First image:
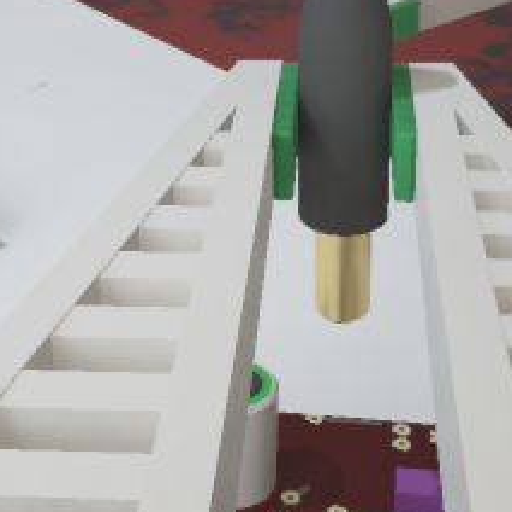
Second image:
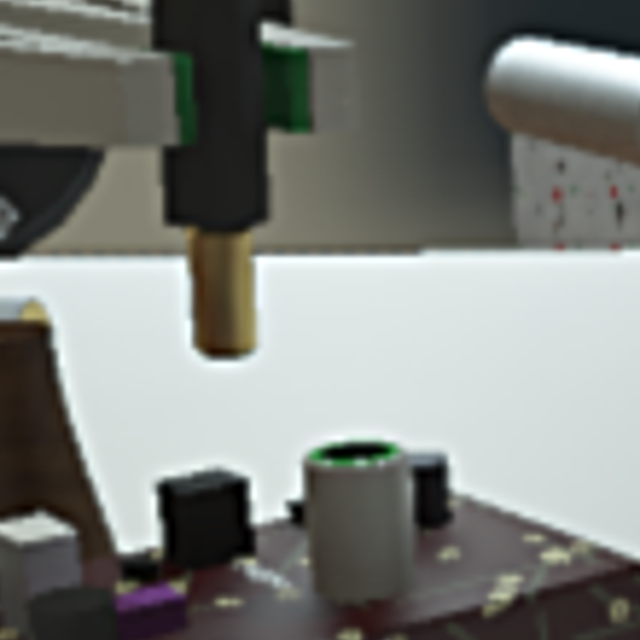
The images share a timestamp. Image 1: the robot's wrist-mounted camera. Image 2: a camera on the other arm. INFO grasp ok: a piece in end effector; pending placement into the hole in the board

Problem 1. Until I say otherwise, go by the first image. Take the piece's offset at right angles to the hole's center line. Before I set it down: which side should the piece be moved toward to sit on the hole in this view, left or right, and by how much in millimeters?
Left, 10.8 millimeters
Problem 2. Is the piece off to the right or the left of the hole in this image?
The right
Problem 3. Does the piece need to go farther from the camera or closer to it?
Farther from the camera, by 1.7 mm.
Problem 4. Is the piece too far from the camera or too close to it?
Too close to the camera, by 1.7 mm.
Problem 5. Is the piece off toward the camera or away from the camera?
toward the camera
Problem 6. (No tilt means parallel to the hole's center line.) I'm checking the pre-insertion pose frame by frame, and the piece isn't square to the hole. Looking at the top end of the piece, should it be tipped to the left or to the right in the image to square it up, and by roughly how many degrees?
To the right, about 2°
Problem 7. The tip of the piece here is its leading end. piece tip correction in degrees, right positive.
-2
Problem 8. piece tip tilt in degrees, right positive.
2
